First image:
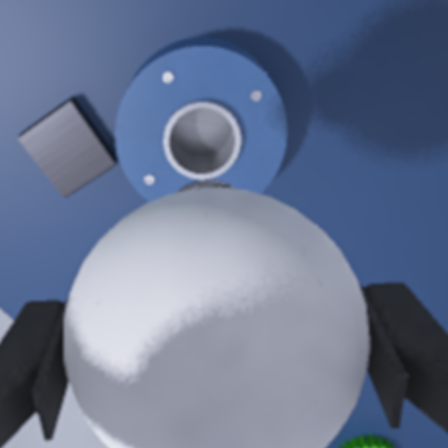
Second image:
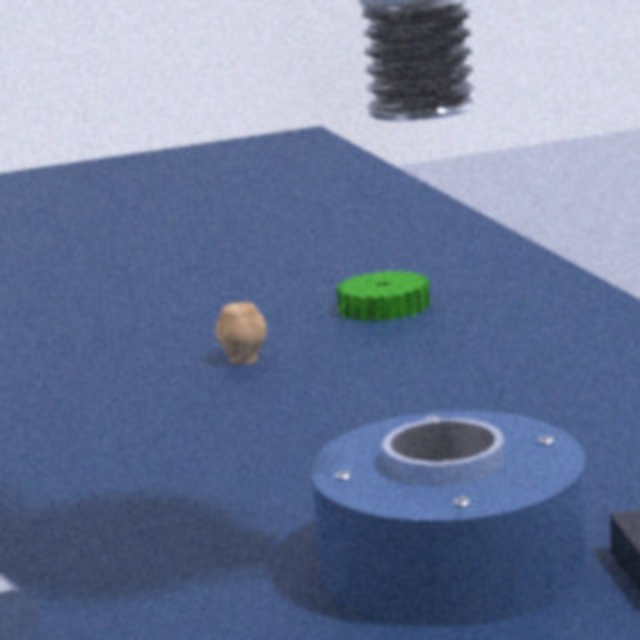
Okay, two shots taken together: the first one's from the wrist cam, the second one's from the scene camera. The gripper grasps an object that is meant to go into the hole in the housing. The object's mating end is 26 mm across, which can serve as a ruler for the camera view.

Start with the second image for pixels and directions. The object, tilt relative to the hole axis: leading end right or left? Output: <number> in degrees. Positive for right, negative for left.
0
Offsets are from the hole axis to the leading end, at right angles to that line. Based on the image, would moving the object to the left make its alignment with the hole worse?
Yes
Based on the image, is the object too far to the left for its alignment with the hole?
Yes
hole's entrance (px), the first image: (202, 142)
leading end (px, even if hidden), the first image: (207, 220)
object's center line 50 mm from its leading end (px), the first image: (212, 312)
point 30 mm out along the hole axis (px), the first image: (203, 164)
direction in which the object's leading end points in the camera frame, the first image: [0.03, -0.52, 0.86]
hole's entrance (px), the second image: (442, 440)
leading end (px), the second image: (421, 111)
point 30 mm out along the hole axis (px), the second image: (436, 331)
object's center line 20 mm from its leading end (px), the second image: (416, 23)
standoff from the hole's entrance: 85.1 mm
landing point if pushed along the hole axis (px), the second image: (439, 441)
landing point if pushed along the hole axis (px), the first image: (203, 139)
